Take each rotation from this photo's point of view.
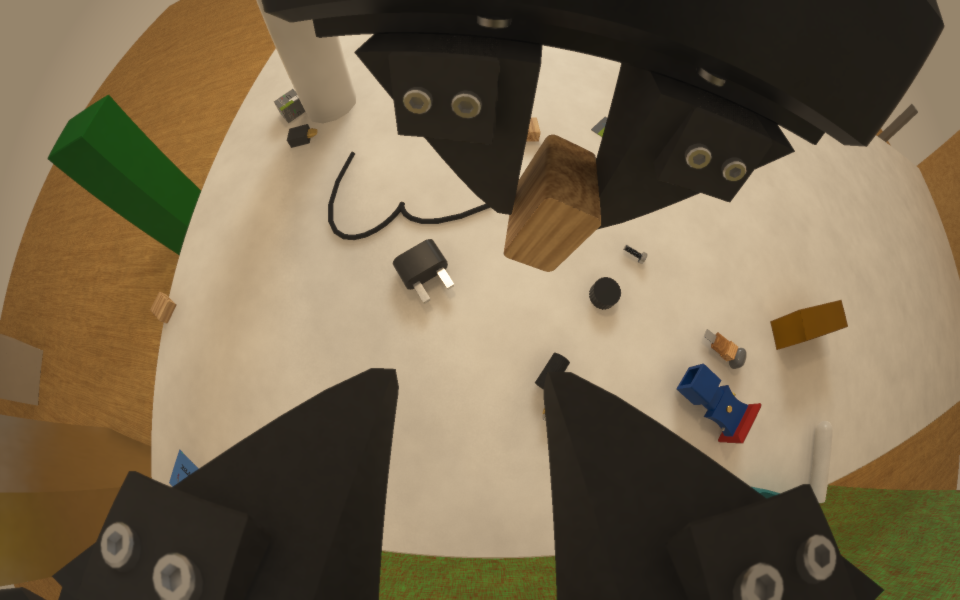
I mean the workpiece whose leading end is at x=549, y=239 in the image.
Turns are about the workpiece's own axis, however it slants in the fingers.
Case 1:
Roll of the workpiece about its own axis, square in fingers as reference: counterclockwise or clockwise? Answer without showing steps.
Clockwise
